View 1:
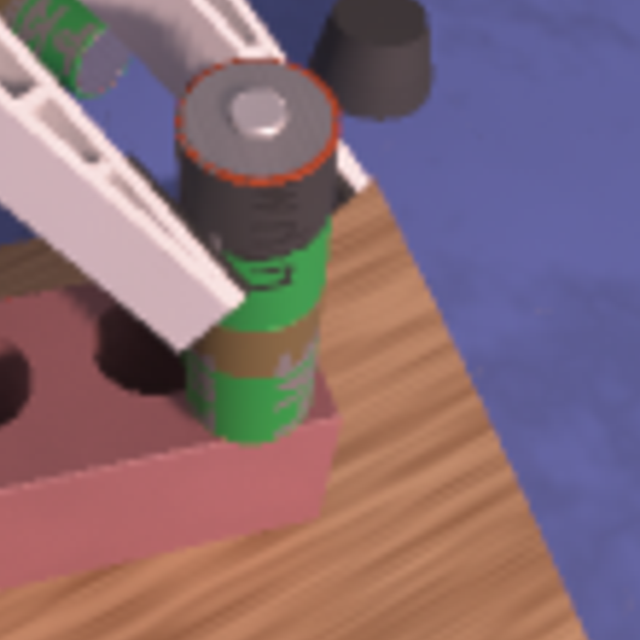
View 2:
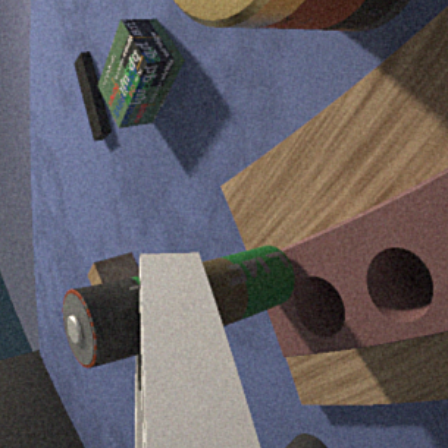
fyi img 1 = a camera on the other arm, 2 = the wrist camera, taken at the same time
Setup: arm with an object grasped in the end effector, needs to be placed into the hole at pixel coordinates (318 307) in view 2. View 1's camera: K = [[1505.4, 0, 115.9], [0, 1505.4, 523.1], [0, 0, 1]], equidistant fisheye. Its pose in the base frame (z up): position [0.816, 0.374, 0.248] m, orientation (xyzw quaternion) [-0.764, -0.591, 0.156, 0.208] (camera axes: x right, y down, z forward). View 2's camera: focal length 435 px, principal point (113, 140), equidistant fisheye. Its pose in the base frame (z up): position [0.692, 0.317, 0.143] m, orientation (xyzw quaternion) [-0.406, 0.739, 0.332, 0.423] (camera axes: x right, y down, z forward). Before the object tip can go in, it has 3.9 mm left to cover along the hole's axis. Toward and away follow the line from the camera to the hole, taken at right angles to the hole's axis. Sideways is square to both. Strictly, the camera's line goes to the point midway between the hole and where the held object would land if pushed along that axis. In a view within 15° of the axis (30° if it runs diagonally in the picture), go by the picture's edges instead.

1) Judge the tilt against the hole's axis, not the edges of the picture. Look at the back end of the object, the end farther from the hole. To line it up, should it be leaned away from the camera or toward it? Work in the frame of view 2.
Away
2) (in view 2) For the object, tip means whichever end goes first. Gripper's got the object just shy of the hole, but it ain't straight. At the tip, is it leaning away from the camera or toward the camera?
Away
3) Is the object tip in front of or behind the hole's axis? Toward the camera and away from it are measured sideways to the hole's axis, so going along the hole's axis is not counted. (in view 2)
behind
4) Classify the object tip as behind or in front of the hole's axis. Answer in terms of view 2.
behind
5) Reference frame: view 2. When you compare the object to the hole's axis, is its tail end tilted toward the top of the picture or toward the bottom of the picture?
up
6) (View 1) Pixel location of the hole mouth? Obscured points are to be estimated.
(154, 343)
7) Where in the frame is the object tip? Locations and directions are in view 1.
(249, 389)
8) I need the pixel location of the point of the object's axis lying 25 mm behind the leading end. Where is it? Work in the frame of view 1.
(252, 307)
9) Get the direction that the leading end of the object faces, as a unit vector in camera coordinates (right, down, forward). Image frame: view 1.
[0.06, 0.41, 0.91]
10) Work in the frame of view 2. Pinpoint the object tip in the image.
(271, 275)
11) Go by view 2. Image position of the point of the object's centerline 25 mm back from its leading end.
(216, 293)
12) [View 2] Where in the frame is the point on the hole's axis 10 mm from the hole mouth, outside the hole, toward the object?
(298, 319)
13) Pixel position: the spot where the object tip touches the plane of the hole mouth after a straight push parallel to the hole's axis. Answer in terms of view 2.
(279, 271)
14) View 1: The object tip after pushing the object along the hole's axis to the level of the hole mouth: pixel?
(247, 402)
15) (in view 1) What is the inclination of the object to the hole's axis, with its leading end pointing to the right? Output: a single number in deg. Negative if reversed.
+3
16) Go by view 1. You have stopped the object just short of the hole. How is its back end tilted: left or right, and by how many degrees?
Left, 3°
